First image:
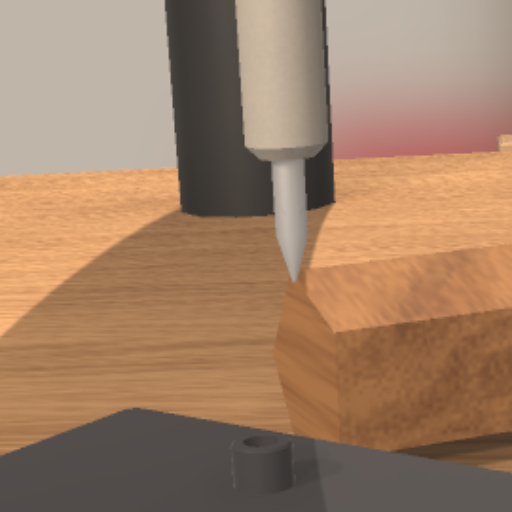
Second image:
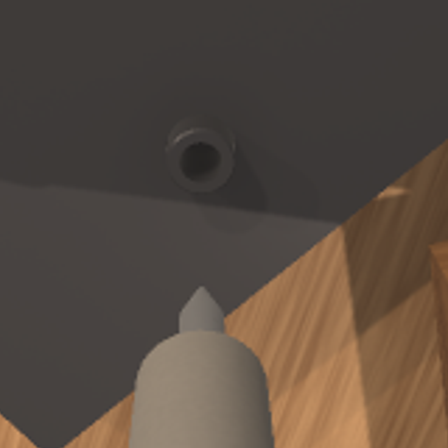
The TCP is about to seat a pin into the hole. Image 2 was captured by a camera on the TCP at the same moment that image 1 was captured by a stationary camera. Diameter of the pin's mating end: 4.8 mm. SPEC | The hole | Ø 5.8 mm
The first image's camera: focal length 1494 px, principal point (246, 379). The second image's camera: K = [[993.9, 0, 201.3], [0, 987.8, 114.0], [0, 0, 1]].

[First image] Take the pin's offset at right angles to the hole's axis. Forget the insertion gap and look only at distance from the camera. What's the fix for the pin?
Move it toward the camera.

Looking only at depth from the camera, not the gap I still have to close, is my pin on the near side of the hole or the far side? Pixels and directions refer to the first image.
It's on the far side.

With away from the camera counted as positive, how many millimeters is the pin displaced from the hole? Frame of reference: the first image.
1.2 mm

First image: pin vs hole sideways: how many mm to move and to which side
6.6 mm, left

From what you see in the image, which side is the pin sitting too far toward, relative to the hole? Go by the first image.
The right

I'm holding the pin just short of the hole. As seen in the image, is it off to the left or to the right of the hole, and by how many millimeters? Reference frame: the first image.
To the right, 6.6 mm
